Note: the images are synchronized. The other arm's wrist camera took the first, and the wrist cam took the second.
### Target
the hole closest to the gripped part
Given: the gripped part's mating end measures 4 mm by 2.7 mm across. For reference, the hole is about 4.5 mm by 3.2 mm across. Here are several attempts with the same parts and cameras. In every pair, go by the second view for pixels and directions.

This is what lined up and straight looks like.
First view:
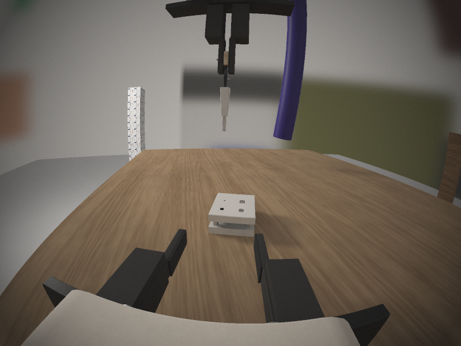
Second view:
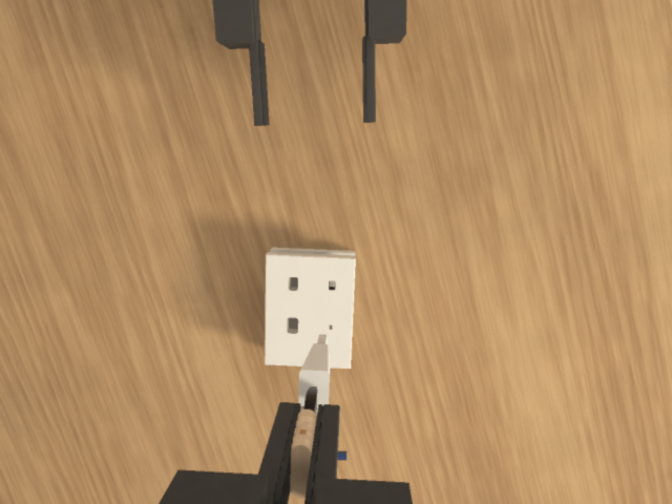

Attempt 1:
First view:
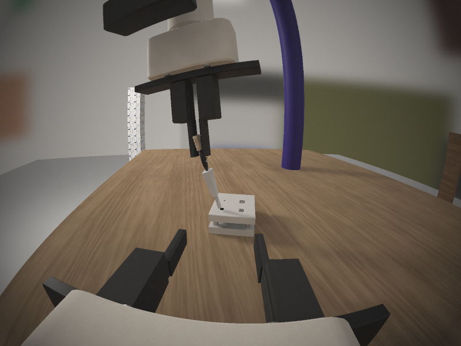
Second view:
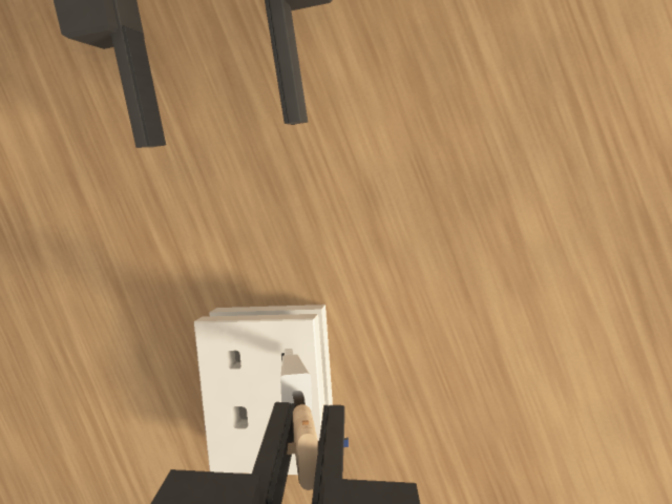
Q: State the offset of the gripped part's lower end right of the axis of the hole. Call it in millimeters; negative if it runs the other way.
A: 1.4
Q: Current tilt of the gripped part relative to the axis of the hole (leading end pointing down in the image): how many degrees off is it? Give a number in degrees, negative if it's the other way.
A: 3
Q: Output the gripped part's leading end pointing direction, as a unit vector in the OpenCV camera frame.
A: [-0.15, -0.08, 0.99]
